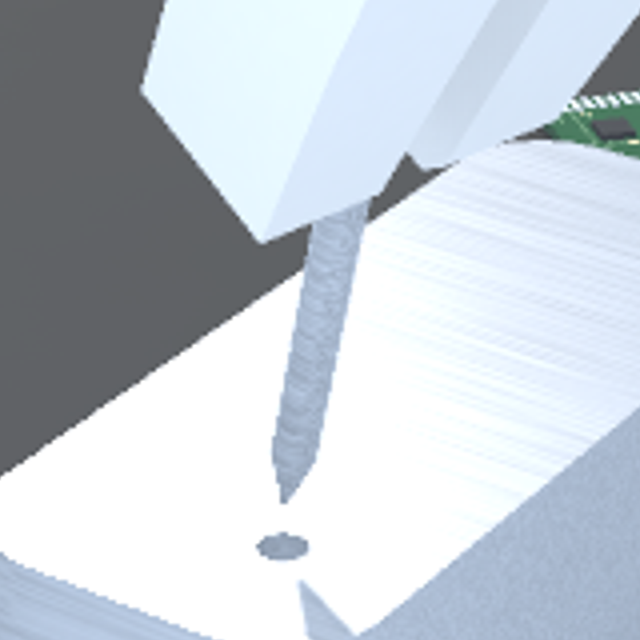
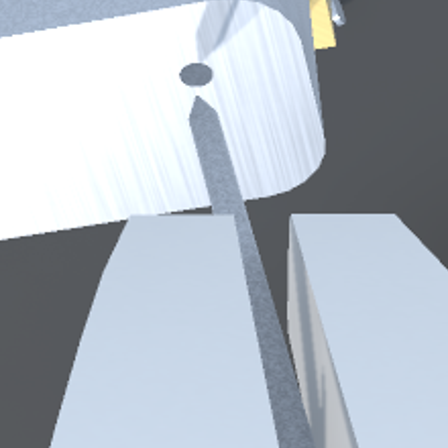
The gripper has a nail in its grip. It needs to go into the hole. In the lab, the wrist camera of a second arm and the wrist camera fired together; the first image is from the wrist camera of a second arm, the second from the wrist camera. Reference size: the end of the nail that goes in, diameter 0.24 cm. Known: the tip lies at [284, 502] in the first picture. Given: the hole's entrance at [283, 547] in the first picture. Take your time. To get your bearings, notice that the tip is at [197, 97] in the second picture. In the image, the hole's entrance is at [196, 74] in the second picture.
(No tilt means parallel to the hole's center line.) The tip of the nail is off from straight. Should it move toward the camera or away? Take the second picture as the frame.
toward
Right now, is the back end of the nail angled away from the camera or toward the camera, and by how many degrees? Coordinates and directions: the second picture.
Toward the camera, 16 degrees
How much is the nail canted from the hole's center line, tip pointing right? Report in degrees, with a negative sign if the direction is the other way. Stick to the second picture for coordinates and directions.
-6
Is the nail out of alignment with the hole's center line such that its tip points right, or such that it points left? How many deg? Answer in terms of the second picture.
left, 6°
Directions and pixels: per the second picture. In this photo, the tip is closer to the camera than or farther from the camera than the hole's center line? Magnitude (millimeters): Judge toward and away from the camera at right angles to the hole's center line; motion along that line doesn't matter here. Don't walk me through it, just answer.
0 mm
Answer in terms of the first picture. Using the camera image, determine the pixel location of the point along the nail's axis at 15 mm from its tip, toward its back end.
[327, 282]
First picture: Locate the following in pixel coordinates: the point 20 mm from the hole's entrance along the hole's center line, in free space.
[292, 184]
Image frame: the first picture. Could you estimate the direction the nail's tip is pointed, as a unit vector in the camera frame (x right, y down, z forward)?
[-0.09, 0.55, 0.83]
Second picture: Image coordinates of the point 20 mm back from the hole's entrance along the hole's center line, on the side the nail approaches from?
[205, 261]
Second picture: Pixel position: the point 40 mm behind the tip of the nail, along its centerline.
[283, 402]
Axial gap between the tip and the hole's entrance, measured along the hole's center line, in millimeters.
3 mm
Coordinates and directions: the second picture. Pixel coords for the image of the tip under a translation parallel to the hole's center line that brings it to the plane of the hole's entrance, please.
[196, 74]
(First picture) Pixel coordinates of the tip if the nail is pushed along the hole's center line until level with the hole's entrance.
[283, 547]
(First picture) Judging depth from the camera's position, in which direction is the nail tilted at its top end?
Toward the camera's position
